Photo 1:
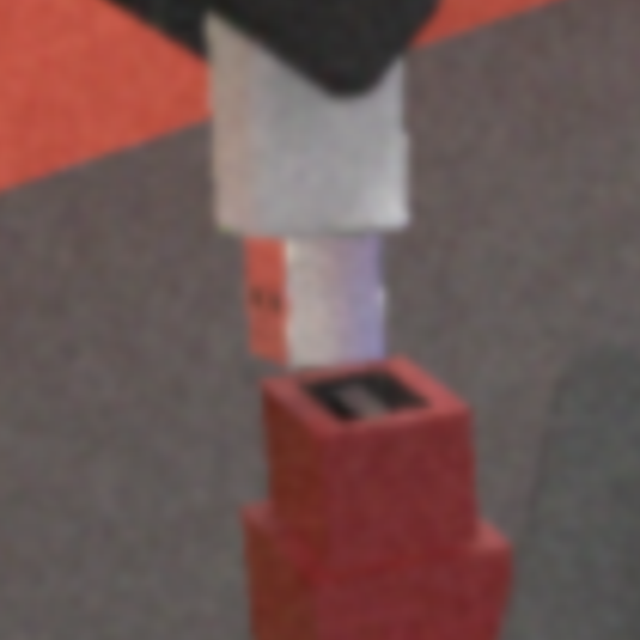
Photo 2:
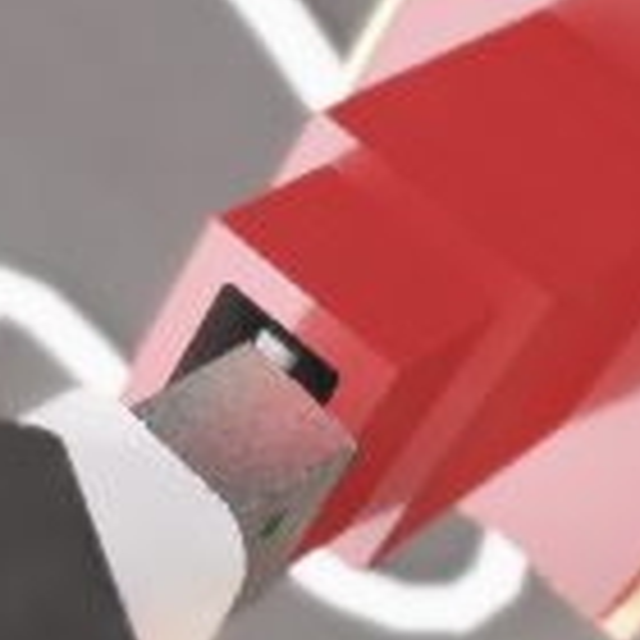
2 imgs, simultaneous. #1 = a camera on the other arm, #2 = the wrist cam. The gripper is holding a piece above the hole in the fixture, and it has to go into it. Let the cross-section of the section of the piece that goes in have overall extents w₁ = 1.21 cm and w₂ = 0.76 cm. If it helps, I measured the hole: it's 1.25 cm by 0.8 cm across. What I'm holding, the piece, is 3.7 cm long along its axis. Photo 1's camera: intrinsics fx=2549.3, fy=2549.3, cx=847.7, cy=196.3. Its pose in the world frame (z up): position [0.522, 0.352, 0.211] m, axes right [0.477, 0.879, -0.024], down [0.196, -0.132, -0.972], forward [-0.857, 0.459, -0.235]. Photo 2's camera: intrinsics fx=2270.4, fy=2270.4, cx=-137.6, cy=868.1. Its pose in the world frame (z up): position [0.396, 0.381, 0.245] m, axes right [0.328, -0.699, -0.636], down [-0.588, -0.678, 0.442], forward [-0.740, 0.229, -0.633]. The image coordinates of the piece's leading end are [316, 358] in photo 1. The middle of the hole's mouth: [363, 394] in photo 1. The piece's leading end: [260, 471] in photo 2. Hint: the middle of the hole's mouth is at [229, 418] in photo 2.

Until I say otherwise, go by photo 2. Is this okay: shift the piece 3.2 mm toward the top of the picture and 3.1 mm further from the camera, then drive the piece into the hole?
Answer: Not yet. Tilt the piece's rear end 9 degrees nearer to the camera, pivoting on its tip. Then make that move, and slide it straight in.
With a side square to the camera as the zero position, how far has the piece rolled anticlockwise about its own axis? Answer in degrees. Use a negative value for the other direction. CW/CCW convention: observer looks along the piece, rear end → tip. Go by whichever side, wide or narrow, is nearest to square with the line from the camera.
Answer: 22
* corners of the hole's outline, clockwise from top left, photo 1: [292, 382], [386, 366], [436, 406], [339, 423]
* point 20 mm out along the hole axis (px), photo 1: [346, 155]
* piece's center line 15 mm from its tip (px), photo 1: [308, 170]
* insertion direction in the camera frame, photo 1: [0.02, 0.97, 0.24]
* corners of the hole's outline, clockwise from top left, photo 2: [226, 277], [344, 377], [232, 550], [124, 455]
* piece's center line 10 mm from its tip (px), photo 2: [127, 550]
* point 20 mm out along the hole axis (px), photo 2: [2, 553]
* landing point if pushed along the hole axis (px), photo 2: [303, 444]
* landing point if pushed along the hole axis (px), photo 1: [320, 408]
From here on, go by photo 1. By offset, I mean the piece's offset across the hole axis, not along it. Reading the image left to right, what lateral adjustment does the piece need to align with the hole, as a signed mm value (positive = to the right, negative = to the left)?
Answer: +3.5 mm
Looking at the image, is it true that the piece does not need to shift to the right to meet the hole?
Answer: No
